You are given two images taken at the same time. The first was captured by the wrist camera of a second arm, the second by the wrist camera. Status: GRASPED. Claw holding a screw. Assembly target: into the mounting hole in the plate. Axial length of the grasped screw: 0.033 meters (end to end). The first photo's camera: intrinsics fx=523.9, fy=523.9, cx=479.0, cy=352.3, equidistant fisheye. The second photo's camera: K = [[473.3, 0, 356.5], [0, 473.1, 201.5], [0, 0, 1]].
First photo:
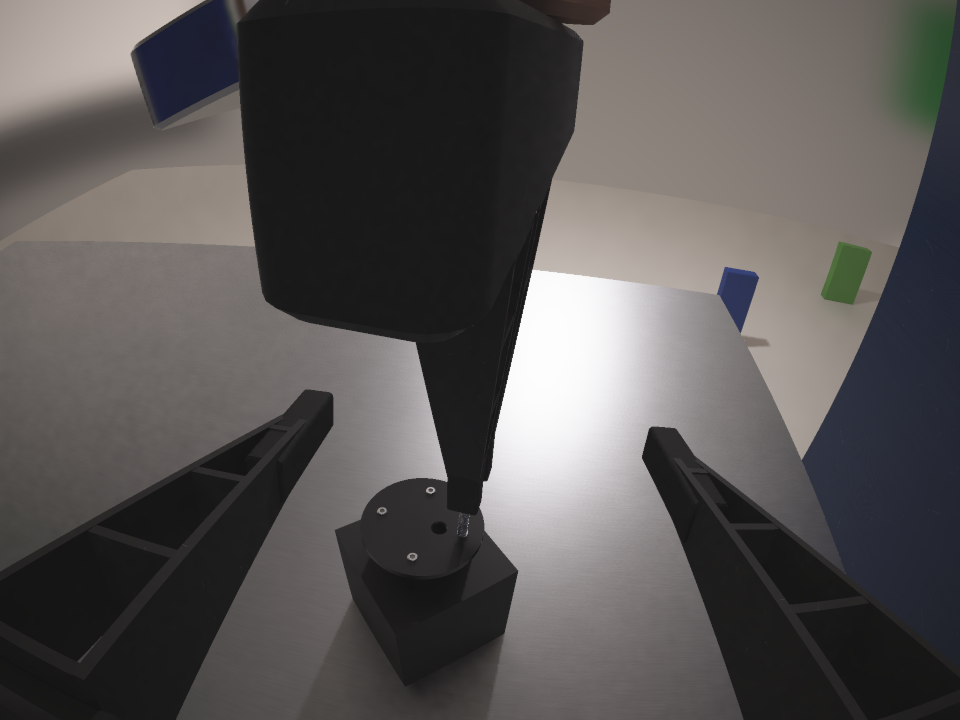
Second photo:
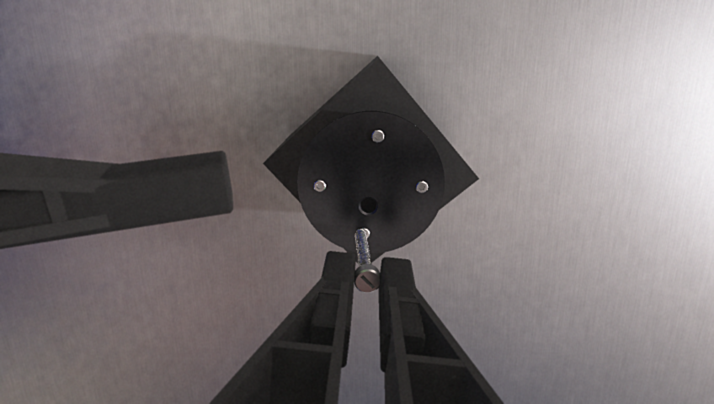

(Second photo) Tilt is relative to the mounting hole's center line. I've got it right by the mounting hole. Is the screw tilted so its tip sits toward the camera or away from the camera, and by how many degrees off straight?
Tip toward the camera, 2.2°
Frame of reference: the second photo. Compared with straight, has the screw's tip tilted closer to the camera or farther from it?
Closer to the camera.
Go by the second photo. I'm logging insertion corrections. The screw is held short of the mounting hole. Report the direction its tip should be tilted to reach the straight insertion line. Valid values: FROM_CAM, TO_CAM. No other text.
FROM_CAM
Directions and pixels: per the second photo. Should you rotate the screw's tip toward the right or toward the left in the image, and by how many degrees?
Toward the right, 5.1°
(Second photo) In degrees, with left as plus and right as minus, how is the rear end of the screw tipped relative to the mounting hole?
-5.1°
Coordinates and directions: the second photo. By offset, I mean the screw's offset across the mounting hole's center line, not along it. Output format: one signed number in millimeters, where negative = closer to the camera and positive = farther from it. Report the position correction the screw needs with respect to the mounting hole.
-9.6
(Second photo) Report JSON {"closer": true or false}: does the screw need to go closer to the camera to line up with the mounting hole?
{"closer": true}
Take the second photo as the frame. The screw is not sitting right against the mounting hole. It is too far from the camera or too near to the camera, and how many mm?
Too far from the camera, by 9.6 mm.
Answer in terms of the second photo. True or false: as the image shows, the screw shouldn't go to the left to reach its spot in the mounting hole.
True
